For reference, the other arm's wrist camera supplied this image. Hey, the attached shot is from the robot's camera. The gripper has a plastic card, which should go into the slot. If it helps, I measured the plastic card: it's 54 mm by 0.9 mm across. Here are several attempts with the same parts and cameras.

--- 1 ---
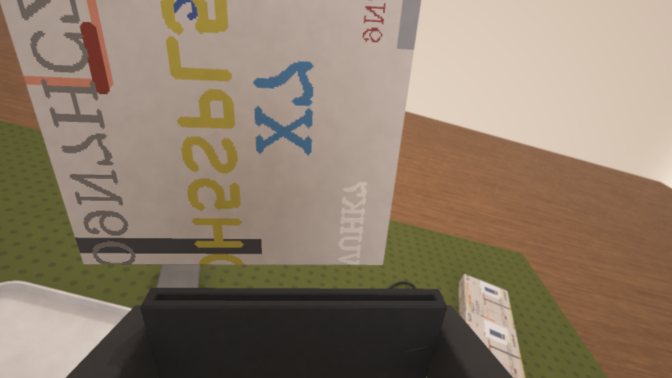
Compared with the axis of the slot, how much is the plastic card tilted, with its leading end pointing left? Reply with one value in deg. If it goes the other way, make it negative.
0
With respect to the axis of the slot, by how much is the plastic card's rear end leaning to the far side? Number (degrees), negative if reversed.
3
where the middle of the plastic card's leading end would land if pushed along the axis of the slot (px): (241, 293)
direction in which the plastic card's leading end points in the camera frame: [-0.05, 0.89, 0.45]

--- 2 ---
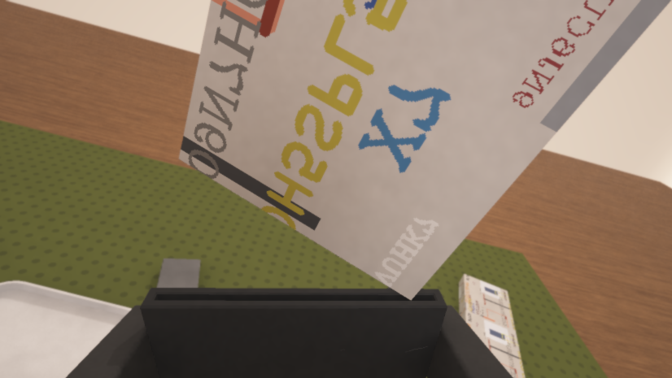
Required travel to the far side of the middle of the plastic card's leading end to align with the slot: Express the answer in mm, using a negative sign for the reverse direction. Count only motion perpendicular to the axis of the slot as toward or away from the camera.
-7.3
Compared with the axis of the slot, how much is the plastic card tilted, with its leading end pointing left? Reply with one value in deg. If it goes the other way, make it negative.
19
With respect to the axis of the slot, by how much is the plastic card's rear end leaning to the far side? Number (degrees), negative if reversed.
-8
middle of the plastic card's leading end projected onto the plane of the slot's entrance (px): (291, 272)
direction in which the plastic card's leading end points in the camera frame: [-0.40, 0.74, 0.54]

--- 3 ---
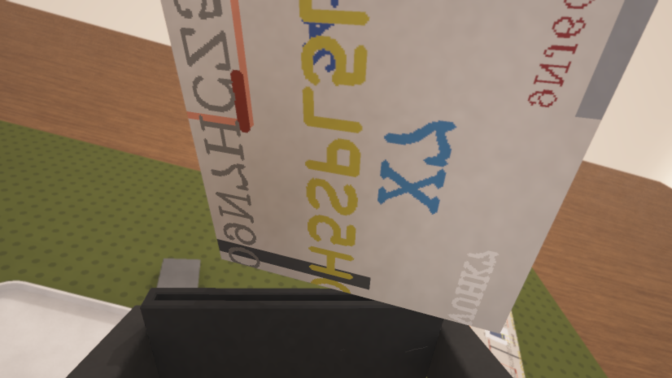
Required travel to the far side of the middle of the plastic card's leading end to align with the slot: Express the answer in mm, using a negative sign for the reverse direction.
1.3
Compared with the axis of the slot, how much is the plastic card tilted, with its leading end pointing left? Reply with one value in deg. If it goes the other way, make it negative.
-3
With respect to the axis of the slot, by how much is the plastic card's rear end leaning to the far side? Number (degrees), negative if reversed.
-6
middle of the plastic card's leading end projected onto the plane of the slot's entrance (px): (345, 304)
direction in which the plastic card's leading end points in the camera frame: [-0.01, 0.82, 0.58]

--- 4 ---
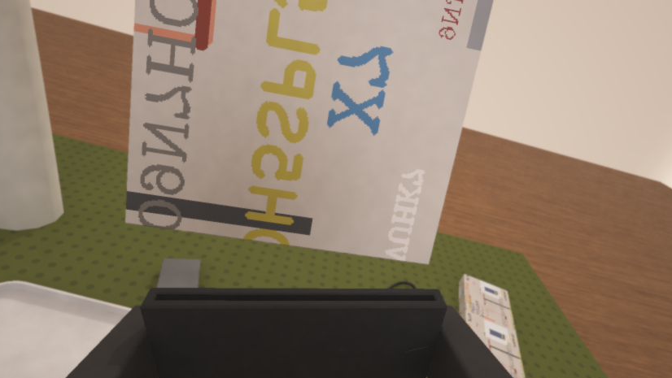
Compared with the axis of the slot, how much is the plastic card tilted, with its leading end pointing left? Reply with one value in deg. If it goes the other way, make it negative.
8
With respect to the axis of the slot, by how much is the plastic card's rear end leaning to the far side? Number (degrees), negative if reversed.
16
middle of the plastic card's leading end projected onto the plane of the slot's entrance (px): (284, 295)
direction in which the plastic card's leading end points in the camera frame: [-0.17, 0.96, 0.21]

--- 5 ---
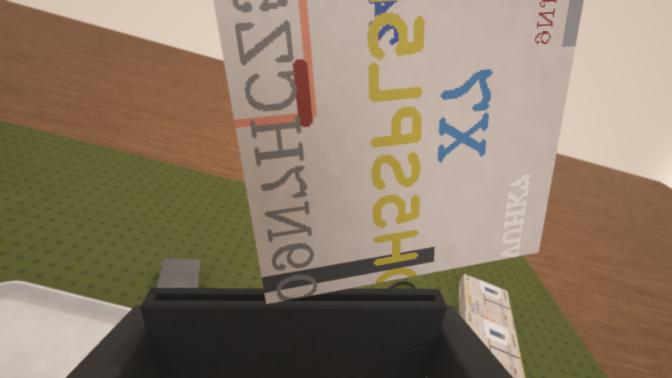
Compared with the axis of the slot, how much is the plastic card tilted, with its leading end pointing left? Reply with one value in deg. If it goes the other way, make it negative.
-8
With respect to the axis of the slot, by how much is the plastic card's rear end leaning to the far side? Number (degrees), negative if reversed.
6
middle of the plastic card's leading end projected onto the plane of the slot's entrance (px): (404, 302)
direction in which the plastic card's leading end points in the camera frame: [0.07, 0.92, 0.38]

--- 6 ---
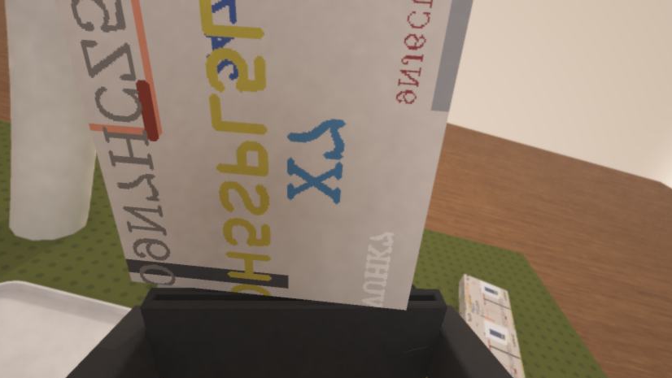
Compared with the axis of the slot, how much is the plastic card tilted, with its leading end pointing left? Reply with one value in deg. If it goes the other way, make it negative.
0
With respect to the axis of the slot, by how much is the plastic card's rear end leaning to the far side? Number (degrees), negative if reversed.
1
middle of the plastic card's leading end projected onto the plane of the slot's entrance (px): (266, 295)
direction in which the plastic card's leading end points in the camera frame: [-0.06, 0.88, 0.48]

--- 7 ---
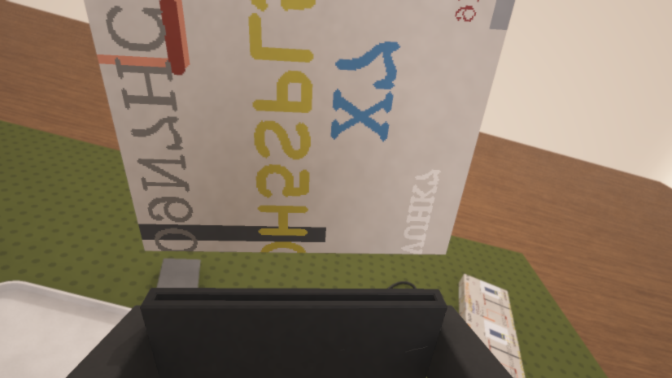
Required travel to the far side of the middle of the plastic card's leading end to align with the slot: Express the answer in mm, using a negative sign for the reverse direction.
0.0
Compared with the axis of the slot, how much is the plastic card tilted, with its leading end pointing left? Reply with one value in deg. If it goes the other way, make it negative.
0
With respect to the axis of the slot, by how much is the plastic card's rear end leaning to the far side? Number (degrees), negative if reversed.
0
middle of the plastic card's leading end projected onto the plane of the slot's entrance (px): (299, 296)
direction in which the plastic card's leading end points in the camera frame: [-0.06, 0.87, 0.49]

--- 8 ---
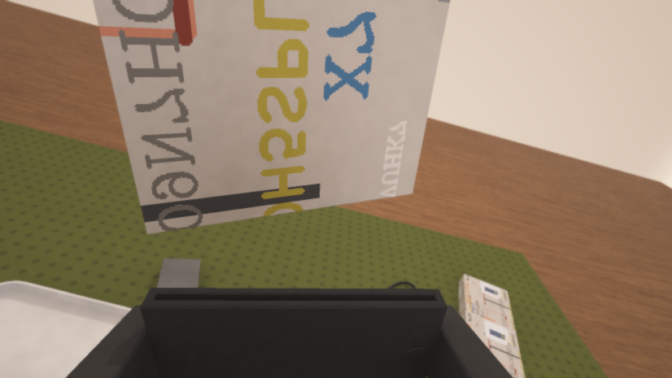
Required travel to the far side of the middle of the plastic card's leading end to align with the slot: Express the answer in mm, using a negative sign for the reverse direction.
-9.2
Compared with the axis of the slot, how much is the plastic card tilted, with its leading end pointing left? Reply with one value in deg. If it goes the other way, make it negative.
0
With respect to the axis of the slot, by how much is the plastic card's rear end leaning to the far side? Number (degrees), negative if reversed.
0
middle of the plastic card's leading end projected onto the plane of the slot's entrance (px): (296, 266)
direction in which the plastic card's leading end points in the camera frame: [-0.06, 0.87, 0.49]
